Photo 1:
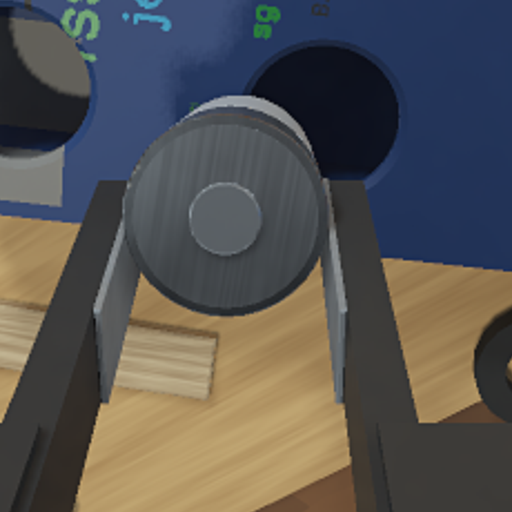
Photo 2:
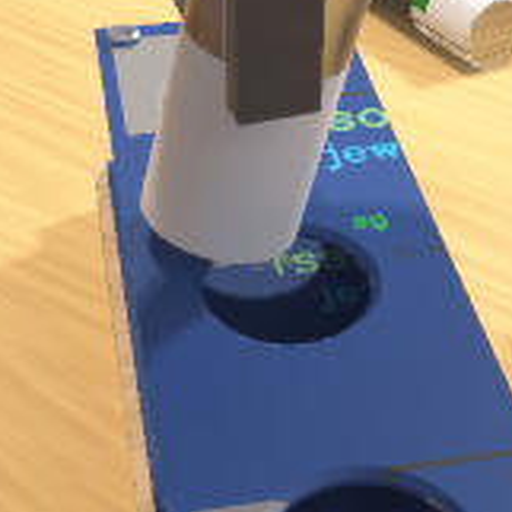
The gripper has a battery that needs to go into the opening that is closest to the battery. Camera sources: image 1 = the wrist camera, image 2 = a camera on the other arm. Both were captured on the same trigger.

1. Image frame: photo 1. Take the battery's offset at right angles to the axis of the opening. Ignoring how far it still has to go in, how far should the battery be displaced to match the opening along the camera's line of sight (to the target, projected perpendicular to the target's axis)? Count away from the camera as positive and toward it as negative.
-6.7 mm

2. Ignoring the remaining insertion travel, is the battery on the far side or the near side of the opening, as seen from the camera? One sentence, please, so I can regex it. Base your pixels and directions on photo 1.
It is on the far side.
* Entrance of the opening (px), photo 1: (322, 124)
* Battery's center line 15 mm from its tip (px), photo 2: (239, 139)
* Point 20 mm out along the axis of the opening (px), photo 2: (289, 178)
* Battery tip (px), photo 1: (239, 170)
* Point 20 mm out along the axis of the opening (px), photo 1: (328, 165)
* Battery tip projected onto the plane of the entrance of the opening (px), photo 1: (240, 163)
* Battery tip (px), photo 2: (218, 216)
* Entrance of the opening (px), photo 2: (287, 280)

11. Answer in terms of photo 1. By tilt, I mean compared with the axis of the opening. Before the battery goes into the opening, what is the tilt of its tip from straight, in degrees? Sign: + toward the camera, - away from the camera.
-14°
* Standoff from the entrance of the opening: 0.0036 m
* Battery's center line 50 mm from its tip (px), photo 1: (225, 217)
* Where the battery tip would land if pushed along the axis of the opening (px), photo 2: (219, 233)

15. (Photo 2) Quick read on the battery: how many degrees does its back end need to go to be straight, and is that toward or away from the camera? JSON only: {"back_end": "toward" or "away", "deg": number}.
{"back_end": "toward", "deg": 5}

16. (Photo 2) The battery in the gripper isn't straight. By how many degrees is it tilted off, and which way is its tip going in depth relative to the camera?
5°, tip toward the camera

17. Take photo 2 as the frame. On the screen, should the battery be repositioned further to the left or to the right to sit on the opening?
It should be repositioned further to the right.

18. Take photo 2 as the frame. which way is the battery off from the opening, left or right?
left
